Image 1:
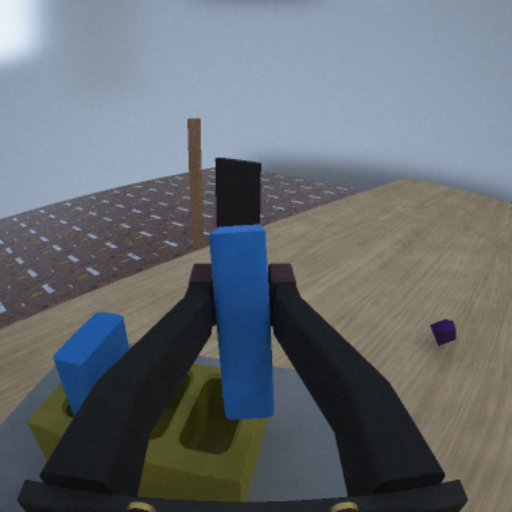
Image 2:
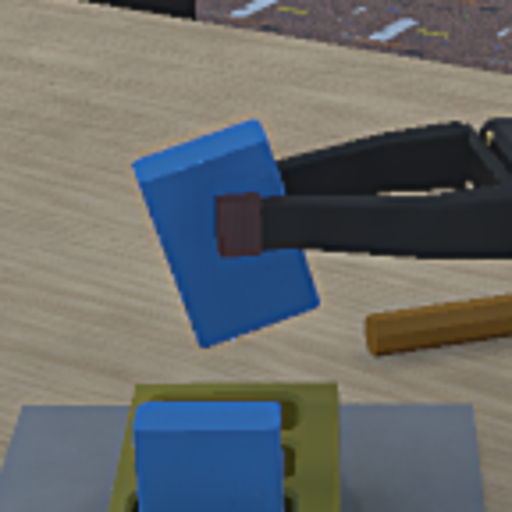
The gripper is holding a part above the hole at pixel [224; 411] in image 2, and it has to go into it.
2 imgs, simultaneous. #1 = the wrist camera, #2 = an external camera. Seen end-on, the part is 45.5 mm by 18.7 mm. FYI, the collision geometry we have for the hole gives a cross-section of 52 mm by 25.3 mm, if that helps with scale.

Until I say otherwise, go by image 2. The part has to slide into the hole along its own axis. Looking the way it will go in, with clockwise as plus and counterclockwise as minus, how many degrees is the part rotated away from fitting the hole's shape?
-13°
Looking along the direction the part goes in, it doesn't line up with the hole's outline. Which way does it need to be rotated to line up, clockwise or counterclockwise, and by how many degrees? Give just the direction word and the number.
clockwise 13
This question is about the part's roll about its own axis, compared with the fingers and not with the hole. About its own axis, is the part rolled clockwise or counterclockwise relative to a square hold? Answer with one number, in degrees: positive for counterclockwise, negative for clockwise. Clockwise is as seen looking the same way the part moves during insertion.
-1
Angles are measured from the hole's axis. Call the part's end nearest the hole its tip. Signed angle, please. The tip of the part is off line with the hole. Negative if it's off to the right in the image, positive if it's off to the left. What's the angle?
-15°
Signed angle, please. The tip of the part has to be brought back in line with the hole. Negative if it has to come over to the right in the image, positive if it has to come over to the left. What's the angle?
15°
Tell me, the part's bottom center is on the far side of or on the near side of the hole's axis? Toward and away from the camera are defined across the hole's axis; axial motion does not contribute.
Far side
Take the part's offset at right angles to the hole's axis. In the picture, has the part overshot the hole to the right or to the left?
It has overshot to the right.
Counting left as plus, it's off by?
-13 mm
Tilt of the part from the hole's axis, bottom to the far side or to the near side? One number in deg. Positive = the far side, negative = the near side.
6
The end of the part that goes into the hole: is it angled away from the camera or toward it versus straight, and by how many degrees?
Away from the camera, 6°
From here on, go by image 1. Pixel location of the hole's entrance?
(215, 410)
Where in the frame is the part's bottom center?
(249, 391)
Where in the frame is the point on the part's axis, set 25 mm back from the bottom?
(245, 336)
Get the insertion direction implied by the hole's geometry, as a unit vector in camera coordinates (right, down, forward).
[0.00, 0.89, 0.45]
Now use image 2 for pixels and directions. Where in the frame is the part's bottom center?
(256, 316)
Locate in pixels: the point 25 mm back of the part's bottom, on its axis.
(236, 257)
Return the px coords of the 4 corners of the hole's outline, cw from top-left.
(153, 394), (299, 394), (297, 428), (146, 429)
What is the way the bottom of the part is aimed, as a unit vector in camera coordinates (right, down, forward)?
[0.25, 0.78, 0.57]
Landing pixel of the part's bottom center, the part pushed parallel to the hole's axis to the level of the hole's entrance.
(259, 385)
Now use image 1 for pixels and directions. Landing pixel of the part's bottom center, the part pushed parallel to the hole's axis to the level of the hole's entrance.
(248, 433)
